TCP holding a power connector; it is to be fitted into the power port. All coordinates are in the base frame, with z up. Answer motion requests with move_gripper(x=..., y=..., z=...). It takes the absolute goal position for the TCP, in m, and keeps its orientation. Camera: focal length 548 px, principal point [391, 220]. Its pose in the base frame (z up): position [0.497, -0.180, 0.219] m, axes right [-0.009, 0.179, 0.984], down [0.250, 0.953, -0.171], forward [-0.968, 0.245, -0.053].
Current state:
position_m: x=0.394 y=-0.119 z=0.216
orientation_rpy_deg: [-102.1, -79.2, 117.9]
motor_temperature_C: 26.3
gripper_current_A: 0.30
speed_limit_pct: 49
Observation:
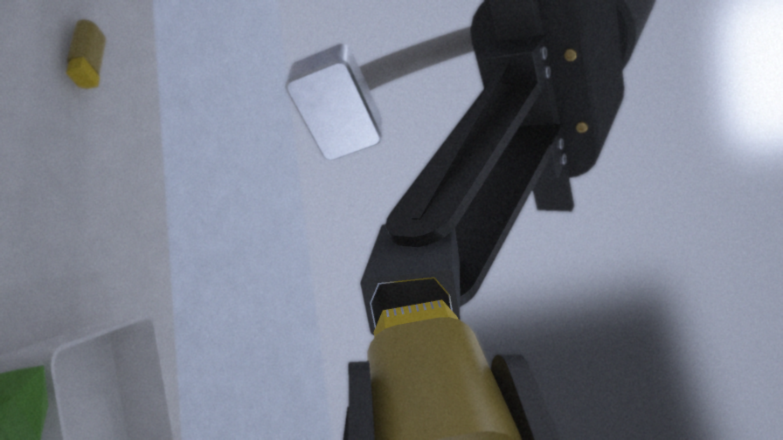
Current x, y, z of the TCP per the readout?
x=0.394 y=-0.119 z=0.216
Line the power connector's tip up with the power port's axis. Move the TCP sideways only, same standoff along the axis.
move_gripper(x=0.394, y=-0.119, z=0.213)
